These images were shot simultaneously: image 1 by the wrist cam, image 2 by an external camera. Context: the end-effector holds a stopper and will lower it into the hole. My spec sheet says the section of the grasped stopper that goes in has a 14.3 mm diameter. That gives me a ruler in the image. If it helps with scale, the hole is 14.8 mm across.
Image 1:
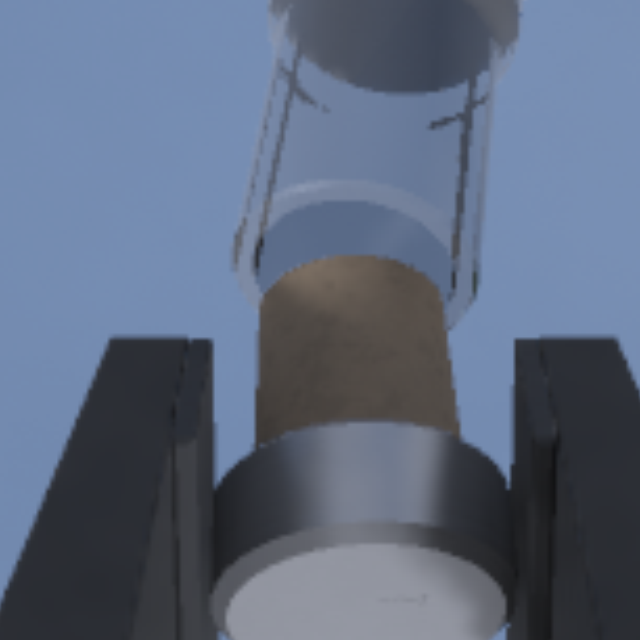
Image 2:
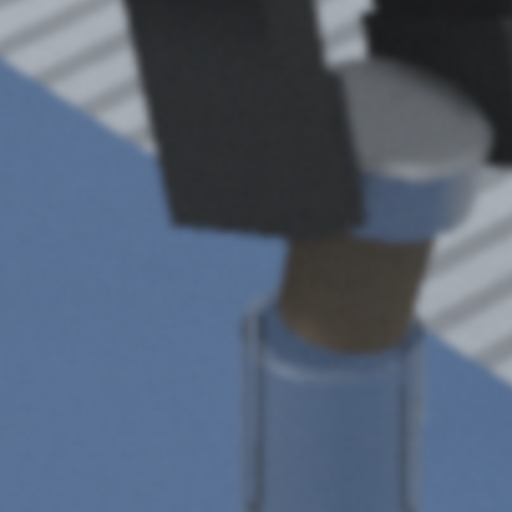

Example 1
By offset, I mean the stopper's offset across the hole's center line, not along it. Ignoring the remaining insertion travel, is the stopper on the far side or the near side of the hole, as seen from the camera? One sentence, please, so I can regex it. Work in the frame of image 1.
It is on the far side.
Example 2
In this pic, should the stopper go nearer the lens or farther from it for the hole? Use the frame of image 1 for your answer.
Nearer
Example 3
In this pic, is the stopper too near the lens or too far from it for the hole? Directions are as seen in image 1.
Too far
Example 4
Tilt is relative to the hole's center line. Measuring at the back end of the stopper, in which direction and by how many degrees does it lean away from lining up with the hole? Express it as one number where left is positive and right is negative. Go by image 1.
-9°
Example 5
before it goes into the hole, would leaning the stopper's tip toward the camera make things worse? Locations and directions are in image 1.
yes
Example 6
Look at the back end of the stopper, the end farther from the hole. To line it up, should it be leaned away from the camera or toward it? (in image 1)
Toward it
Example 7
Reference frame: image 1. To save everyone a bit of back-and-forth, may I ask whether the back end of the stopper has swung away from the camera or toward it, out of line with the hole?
Away
